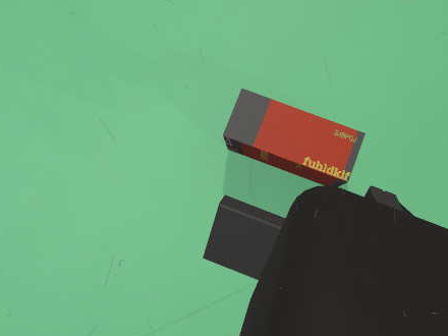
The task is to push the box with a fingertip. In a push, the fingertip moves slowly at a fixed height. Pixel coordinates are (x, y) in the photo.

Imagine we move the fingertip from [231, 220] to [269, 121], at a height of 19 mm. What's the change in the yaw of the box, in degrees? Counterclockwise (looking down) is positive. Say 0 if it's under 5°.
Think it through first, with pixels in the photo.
In the photo, it goes mostly up.
The center of mass is at [290, 142].
The push's line passes left of the center of mass.
Pushing up, left of the center of mass, turns it clockwise.
Answer: -31
